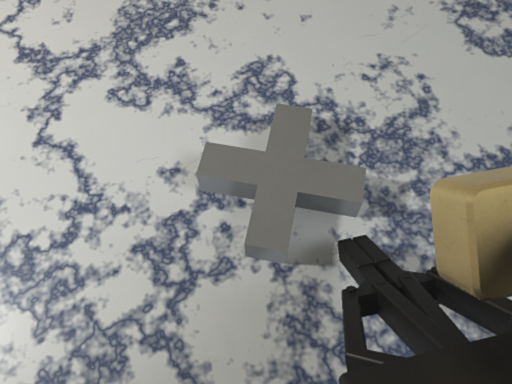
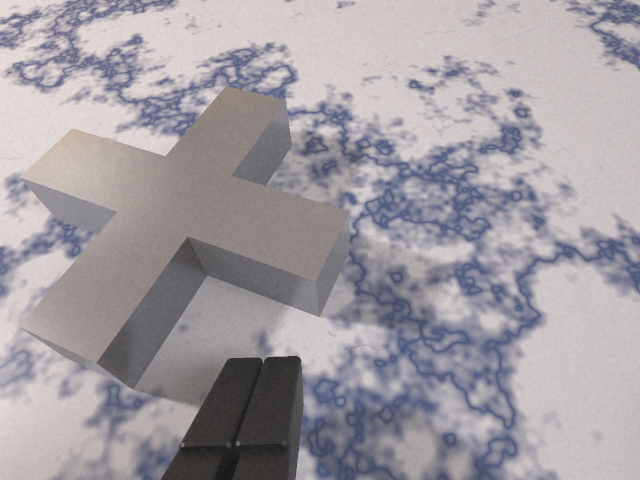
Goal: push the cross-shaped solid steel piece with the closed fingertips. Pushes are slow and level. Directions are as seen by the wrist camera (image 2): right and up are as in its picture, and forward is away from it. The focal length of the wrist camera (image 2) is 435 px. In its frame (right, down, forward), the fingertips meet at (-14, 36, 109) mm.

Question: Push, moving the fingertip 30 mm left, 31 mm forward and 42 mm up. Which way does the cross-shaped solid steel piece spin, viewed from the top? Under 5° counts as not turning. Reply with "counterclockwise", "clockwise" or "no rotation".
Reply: no rotation
